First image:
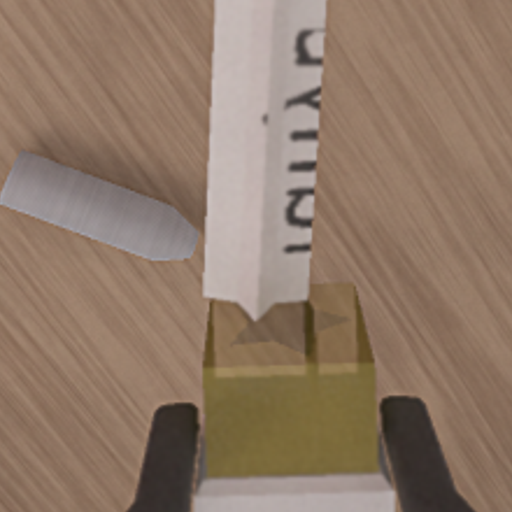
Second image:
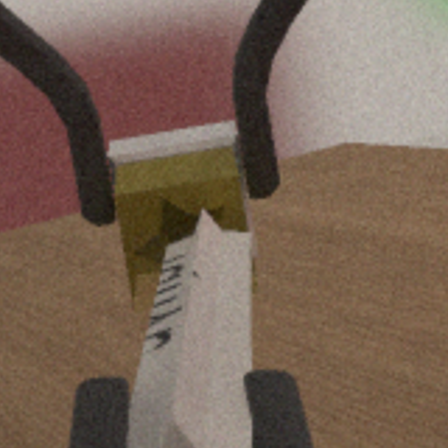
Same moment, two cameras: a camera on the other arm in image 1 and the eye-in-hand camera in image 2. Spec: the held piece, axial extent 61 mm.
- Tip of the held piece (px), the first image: [254, 288]
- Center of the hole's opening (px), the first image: [285, 321]
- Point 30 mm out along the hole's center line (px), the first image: [276, 96]
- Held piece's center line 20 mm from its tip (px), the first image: [262, 143]
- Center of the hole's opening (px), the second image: [186, 244]
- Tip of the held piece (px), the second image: [211, 253]
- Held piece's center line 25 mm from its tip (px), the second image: [204, 323]
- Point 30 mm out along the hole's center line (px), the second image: [195, 346]
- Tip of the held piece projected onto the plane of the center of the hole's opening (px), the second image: [209, 240]
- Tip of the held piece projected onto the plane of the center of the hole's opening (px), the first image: [256, 322]

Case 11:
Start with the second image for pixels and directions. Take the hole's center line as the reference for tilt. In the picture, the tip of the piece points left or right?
right

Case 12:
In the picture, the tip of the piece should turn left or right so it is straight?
left

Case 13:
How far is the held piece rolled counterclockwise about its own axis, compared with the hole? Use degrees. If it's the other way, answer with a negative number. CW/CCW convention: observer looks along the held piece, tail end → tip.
-16.4

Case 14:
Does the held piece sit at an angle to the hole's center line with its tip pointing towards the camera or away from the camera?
Away

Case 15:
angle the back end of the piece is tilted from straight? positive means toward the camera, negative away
+5.3°

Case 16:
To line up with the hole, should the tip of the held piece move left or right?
Left

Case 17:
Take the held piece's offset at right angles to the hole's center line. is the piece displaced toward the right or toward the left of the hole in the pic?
toward the right
